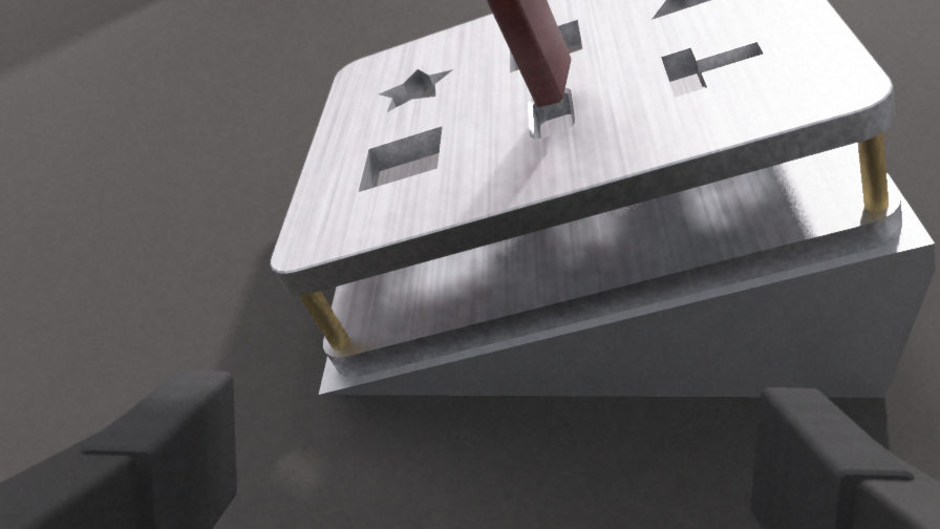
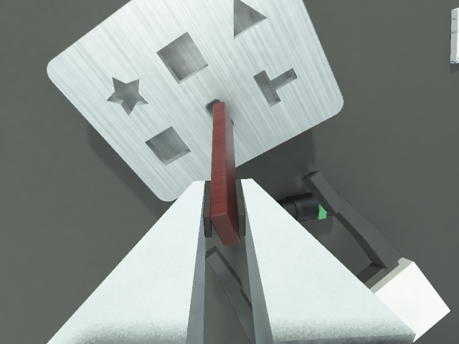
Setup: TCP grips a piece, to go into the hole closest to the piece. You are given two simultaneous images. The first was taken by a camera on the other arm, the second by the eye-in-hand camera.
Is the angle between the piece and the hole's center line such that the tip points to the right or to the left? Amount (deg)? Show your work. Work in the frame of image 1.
Tip at [554, 83]
20 mm back along its center line: [523, 12]
If it were straight, that would be at [529, 6]
The difference has a component of 7.5 px to the left
At about 4.49 px/mm, that's 7.5 / 4.49 = 1.7 mm
Its back end leans asin(1.7 / 20) = 5° that way, so its tip points to the right
So: right, 5°

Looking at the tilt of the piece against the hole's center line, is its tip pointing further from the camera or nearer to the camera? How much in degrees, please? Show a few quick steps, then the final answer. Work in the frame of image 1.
Tip at [554, 83]
20 mm back along its center line: [523, 12]
If it were straight, that would be at [529, 6]
The difference has a component of 3.1 px nearer to the camera
At about 1.61 px/mm, that's 3.1 / 1.61 = 1.9 mm
Its back end leans asin(1.9 / 20) = 5° that way, so its tip points further from the camera
So: further, 5°

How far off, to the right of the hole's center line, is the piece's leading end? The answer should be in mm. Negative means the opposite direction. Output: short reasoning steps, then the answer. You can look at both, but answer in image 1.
Tip at [554, 83], hole at [550, 112]
Gap along the axis ≈ 6.3 mm
Pushed straight in, it lands at [562, 105]
Its miss has a component of 13.0 px to the right
Scale that way ≈ 4.16 px/mm
Offset = 13.0 / 4.16 = 3.1 mm
So: 3.1

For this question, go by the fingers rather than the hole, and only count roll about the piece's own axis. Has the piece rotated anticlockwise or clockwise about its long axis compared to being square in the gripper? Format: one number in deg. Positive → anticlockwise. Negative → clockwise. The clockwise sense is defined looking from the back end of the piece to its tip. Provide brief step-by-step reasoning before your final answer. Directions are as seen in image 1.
Across its tip, its midline runs from [543, 85] to [566, 80]
Square in the fingers, that would run from [544, 83] to [565, 82]
So it's rolled about 16° anticlockwise
So: 16

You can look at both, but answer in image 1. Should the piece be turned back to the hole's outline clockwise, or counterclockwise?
counterclockwise
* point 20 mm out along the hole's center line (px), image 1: [525, 38]
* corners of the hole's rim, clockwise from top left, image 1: [531, 98], [566, 87], [572, 127], [533, 138]
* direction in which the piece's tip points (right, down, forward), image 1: [0.41, 0.66, 0.63]
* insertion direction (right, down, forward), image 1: [0.34, 0.75, 0.57]
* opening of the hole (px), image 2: [220, 116]
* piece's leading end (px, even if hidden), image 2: [223, 115]
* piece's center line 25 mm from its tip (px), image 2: [223, 138]
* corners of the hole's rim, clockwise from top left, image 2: [204, 106], [218, 98], [235, 125], [222, 133]
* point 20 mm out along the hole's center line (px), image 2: [220, 129]
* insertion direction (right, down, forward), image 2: [-0.04, -0.52, 0.85]
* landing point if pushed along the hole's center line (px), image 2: [223, 111]
